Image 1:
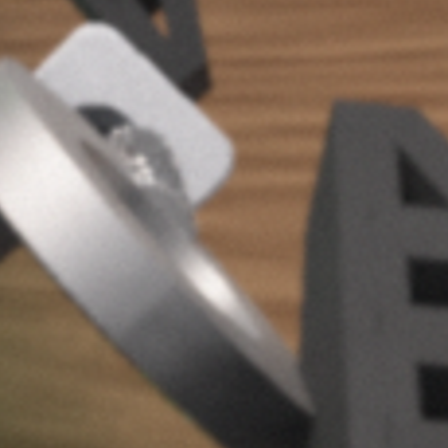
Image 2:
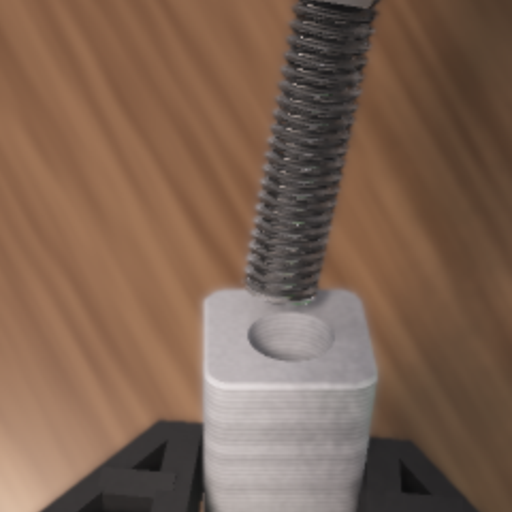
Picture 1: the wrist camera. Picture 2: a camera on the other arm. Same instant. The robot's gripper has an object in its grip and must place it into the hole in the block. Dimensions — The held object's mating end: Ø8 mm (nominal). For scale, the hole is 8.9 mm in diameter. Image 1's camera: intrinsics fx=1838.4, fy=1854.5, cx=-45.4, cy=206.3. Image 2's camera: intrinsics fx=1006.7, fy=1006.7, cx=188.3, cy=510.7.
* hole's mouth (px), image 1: (93, 156)
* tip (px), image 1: (133, 173)
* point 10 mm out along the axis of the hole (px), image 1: (91, 146)
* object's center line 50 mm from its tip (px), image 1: (142, 292)
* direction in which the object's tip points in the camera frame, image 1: [0.09, -0.15, 0.99]
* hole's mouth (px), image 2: (291, 336)
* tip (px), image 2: (279, 290)
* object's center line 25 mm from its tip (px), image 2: (331, 26)
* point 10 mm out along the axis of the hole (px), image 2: (297, 247)
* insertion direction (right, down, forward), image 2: [0.01, 0.72, 0.69]
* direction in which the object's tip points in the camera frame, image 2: [-0.13, 0.80, 0.58]
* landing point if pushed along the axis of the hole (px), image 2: (277, 316)
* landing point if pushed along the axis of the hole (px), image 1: (133, 176)
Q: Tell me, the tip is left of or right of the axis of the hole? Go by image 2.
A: left
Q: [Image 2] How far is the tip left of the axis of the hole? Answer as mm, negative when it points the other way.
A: 2
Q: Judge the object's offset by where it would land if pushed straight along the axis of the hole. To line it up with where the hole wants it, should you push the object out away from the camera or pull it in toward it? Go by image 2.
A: Pull in
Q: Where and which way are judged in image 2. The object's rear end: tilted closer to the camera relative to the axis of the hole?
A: no
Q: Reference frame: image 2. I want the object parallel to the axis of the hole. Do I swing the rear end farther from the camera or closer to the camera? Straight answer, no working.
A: closer
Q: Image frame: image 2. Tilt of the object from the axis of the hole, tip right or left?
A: left
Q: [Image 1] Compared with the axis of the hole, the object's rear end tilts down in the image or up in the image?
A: down
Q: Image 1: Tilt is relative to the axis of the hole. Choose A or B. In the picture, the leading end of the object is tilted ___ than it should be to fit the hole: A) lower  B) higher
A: B
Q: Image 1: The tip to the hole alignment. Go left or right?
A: left
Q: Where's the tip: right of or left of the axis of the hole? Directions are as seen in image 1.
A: right
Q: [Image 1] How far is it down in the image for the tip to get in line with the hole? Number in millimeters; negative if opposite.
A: -2
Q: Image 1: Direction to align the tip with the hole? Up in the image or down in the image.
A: up
